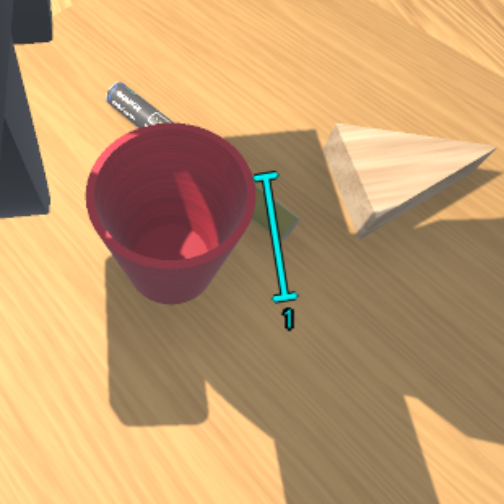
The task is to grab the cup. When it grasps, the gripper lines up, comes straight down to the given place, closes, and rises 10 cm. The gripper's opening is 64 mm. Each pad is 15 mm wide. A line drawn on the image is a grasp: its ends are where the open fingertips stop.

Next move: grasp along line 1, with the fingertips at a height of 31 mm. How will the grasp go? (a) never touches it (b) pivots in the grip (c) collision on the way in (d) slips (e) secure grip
a
